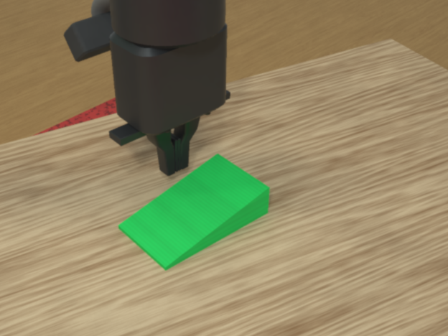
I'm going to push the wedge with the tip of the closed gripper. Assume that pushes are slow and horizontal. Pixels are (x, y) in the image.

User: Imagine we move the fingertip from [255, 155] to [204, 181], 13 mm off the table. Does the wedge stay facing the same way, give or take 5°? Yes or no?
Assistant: No

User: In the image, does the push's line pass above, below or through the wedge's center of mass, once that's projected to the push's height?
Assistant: Above it

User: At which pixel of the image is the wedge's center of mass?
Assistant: [206, 205]

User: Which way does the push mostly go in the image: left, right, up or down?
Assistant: left
